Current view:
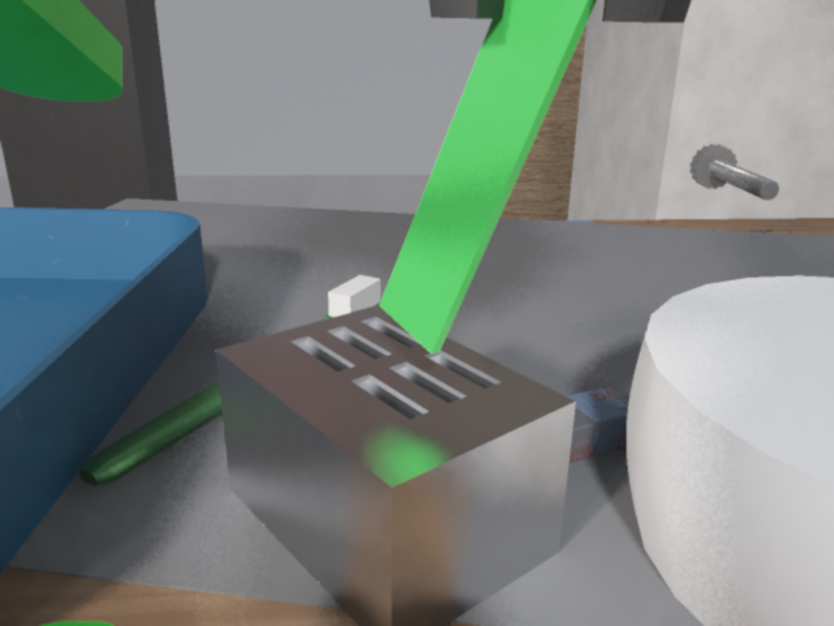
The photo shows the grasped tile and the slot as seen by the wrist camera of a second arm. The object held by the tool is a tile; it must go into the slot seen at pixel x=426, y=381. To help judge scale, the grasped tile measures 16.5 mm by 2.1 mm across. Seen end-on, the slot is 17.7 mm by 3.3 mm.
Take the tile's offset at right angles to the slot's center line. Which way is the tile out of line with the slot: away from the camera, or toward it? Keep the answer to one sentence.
It is out of line toward the camera.
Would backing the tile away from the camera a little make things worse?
No
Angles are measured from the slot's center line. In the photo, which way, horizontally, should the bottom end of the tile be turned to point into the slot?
Right
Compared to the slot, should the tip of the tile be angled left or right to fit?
Right.
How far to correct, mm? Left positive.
-4 mm
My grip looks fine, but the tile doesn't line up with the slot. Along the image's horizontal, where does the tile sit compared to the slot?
To the left of it.
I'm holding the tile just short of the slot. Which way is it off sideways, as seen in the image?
Left.
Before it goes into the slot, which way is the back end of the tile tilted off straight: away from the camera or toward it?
The back end is tilted 4° toward the camera.
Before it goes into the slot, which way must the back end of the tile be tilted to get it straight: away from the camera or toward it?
The back end must be tilted 4° away from the camera.
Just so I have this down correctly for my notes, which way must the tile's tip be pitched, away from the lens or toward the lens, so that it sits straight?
Toward
